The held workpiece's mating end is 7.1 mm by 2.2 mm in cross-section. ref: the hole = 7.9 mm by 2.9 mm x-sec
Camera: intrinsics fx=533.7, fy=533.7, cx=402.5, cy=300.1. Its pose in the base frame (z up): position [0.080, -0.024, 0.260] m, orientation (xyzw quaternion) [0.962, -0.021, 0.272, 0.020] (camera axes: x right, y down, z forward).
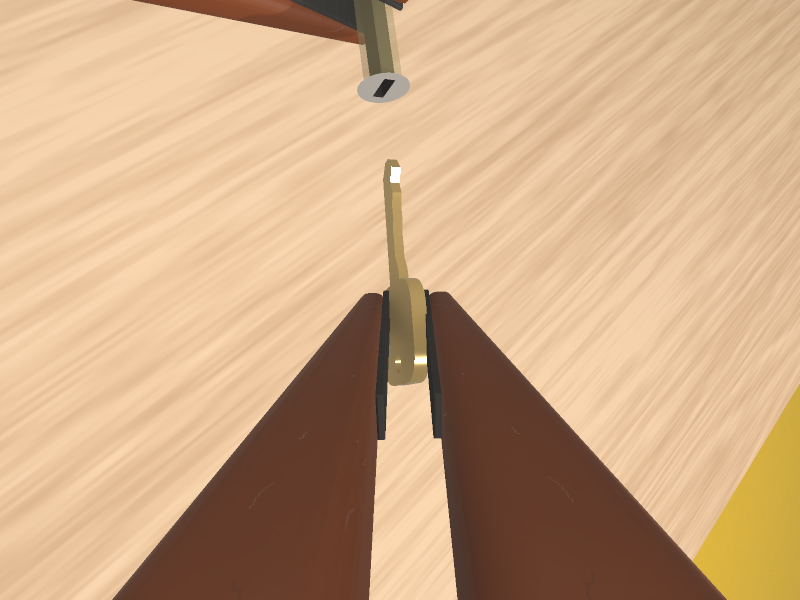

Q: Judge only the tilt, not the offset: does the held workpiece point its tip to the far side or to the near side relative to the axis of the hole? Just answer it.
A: far side
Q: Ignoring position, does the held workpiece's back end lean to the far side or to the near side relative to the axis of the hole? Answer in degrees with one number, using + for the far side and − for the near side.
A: -2
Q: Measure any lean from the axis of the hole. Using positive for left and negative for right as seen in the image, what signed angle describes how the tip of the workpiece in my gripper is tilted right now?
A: -3°
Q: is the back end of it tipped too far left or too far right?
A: left
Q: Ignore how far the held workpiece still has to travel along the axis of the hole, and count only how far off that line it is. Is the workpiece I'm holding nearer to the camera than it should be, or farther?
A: It's nearer than it should be.
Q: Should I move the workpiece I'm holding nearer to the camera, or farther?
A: I should move it farther.
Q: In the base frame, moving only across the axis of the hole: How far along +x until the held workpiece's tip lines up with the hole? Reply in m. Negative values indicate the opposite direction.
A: 0.0023
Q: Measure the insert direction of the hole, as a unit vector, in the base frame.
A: [0.02, 0.97, -0.23]
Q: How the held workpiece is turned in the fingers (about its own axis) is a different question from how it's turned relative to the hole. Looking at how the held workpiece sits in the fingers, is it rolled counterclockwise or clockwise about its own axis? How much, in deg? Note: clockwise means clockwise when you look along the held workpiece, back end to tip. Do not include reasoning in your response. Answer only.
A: 19° clockwise
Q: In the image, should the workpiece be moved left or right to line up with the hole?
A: Right
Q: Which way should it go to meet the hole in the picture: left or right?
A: Right
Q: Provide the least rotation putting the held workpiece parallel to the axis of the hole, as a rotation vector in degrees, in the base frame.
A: [0, 1, 4]
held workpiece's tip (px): [390, 161]
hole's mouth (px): [383, 88]
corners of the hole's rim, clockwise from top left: [384, 78], [395, 80], [382, 97], [372, 96]
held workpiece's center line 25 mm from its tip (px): [398, 264]
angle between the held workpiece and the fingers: 55°
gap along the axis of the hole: 0.0205 m
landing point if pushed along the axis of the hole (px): [380, 81]
